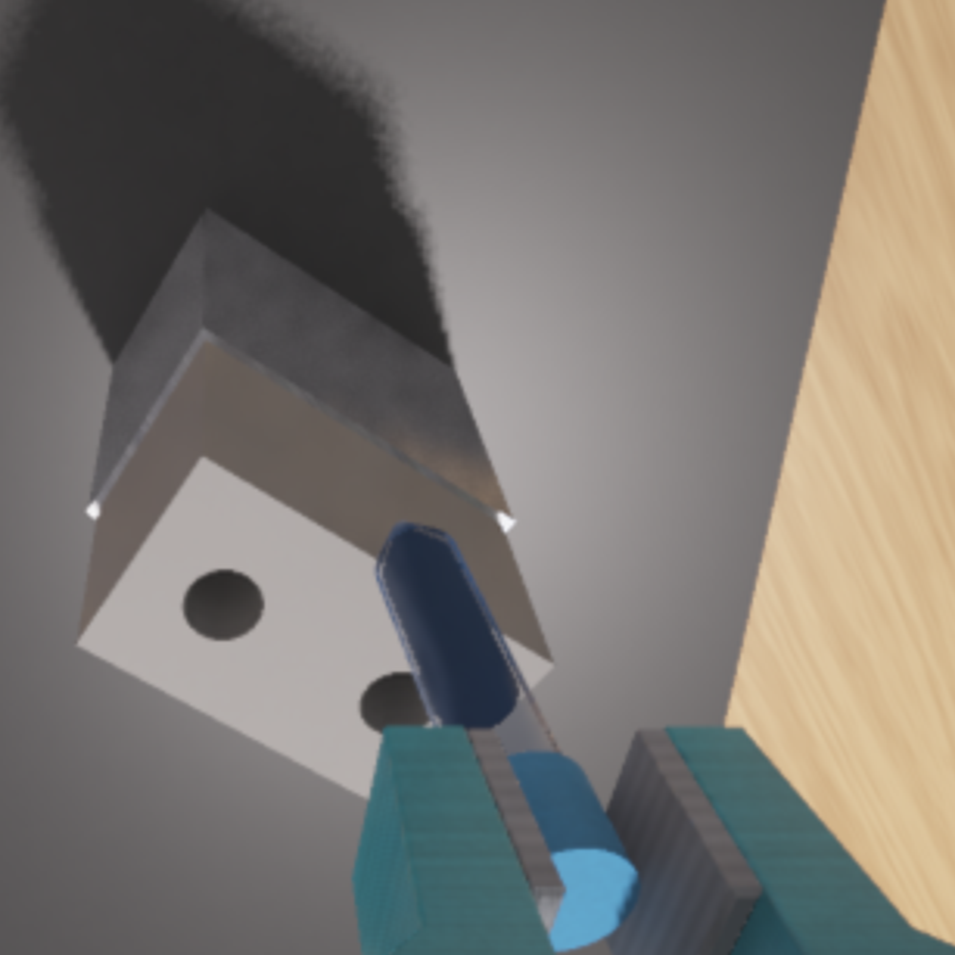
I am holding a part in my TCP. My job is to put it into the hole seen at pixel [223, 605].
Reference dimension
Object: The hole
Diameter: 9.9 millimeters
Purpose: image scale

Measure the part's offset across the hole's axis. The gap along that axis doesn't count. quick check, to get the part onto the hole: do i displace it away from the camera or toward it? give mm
away from the camera, 7.2 mm
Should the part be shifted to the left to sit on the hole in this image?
Yes
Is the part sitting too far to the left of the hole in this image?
No
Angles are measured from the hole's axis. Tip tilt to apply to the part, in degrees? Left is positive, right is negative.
-5°
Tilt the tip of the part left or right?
Right
